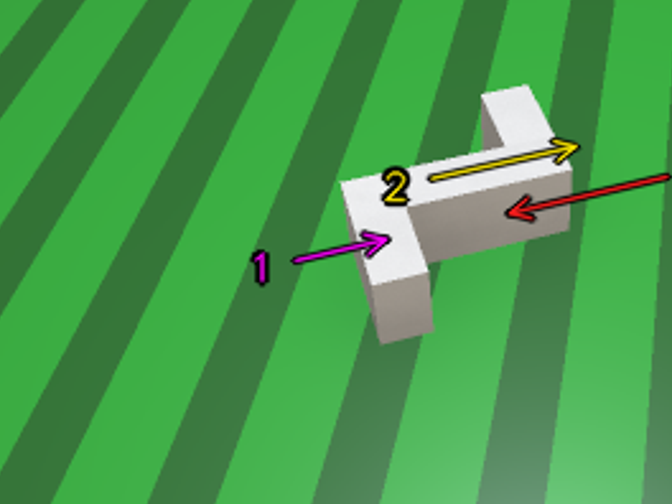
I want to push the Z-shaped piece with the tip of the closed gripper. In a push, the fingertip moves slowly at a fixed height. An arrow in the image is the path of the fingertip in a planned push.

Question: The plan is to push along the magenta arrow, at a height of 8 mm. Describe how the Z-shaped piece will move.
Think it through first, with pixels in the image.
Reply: The push goes from [295, 260] to [385, 239].
In the image, it goes mostly right.
The center of mass is at [458, 207]. Projected to the push's height, it's at [459, 223].
The push's line passes through the center of mass.
Pushing right, through the center of mass, slides it with almost no turn.
Answer: It slides along with almost no turn.
